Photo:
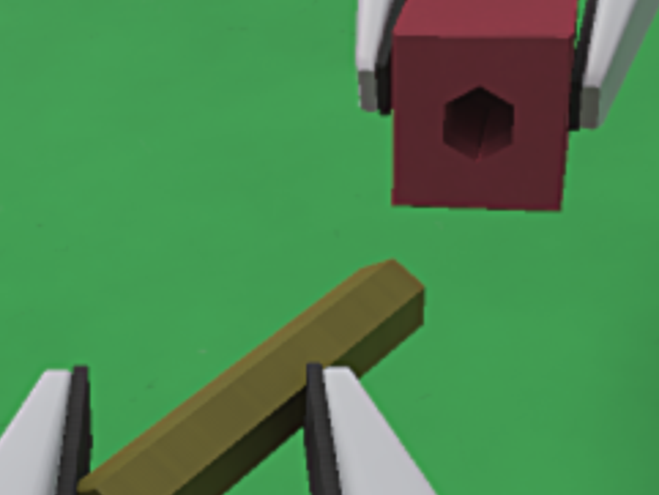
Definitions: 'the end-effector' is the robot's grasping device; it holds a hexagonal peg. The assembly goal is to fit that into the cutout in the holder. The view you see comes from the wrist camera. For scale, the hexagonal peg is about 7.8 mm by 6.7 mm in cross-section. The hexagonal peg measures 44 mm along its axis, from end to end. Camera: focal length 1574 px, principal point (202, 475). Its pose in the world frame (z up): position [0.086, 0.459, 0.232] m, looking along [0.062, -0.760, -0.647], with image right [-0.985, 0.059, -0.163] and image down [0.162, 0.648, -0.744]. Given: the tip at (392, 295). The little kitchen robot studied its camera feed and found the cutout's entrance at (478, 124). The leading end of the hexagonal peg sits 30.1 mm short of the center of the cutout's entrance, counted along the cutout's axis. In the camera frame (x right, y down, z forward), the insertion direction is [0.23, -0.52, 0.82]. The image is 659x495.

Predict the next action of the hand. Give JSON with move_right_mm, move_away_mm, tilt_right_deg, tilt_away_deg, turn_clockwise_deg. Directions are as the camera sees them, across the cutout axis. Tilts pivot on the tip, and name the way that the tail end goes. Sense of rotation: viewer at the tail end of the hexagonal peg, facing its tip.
{"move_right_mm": 3.6, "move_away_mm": -6.7, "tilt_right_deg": 21, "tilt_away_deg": -5, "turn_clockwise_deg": -3}

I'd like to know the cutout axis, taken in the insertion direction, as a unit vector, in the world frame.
[-0.26, -0.95, -0.18]

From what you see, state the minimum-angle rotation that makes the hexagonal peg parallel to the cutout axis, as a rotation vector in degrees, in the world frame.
[-2, -3, 21]

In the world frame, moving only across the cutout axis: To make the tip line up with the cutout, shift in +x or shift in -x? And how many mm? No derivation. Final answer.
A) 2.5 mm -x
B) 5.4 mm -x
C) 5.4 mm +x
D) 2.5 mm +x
B

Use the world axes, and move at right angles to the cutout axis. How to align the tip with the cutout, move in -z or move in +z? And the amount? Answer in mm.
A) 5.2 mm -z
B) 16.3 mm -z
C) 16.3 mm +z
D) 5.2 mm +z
D

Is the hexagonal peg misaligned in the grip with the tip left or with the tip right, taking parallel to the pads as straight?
right

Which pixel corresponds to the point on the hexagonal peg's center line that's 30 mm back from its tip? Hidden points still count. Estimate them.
(206, 445)

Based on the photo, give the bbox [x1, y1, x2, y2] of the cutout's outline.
[443, 87, 514, 160]

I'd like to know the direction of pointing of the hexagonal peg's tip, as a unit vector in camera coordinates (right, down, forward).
[0.57, -0.47, 0.68]

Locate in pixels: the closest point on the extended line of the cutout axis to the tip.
(449, 240)

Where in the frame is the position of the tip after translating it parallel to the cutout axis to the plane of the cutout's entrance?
(429, 175)

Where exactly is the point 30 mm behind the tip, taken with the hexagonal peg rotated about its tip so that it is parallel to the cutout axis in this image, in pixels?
(340, 466)
